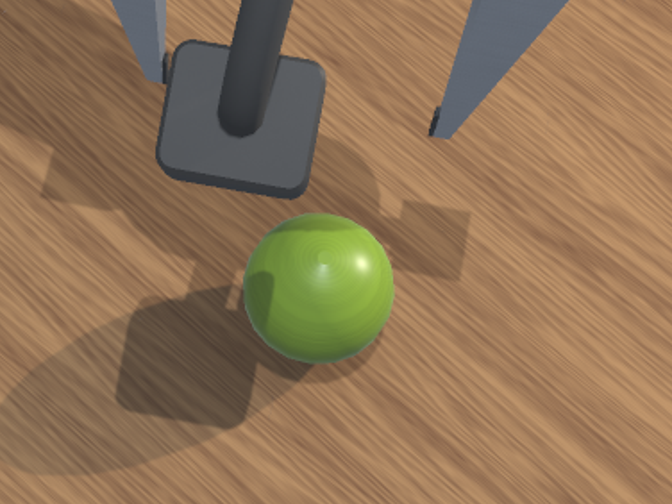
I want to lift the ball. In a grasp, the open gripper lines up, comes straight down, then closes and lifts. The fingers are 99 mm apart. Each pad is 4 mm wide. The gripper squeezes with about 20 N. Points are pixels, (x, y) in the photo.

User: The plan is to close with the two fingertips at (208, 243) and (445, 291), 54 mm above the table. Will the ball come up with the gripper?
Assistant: No.
